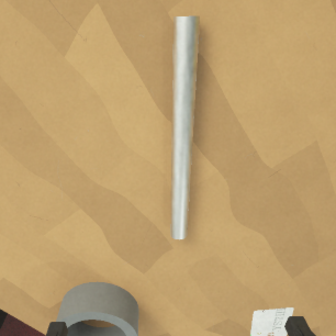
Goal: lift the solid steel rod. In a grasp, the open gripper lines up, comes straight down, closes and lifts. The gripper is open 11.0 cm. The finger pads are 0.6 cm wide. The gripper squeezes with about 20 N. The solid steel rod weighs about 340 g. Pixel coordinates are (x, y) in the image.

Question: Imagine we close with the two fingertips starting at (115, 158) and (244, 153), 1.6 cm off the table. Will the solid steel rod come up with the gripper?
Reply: No
